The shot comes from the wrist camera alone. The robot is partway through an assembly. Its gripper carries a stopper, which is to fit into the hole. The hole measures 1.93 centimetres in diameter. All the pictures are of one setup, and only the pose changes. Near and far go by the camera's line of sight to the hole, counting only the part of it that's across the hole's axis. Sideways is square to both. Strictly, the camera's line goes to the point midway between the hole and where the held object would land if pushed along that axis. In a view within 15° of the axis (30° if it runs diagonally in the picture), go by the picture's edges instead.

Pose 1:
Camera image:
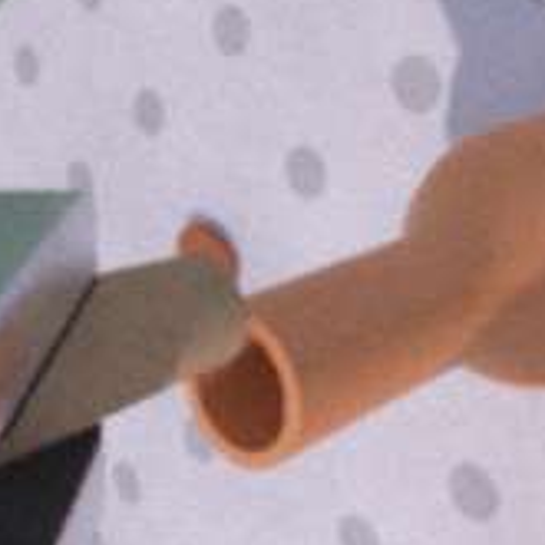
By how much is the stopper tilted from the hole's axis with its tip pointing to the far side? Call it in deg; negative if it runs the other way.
-2
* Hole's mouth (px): [238, 388]

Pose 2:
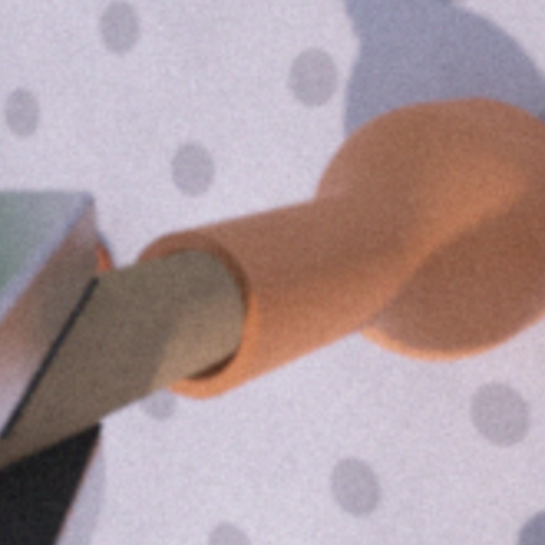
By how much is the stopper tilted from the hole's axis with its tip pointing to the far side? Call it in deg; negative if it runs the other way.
-11
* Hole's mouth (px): [189, 315]

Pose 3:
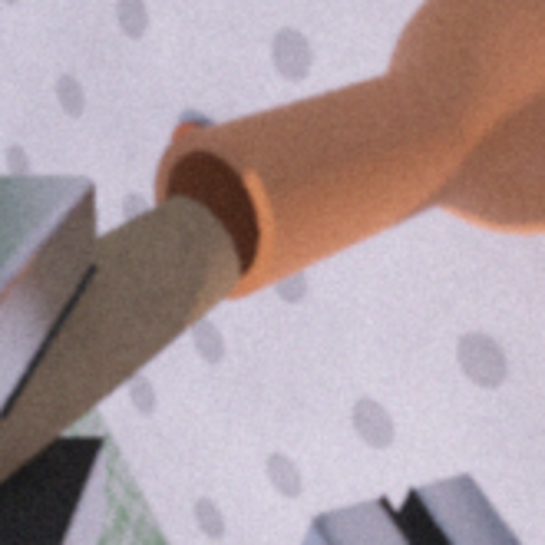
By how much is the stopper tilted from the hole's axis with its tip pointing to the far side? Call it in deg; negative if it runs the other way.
-5
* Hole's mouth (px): [211, 216]

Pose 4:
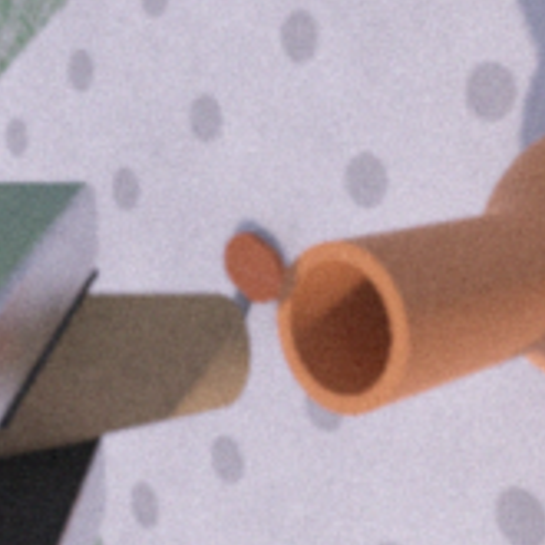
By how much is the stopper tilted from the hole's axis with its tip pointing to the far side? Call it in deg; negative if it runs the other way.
-6
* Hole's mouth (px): [338, 327]

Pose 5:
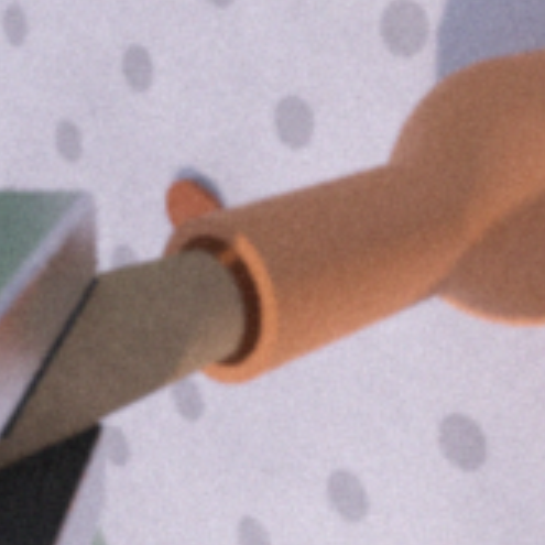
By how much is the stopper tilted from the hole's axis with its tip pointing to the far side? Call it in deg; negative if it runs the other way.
0
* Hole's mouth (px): [214, 300]
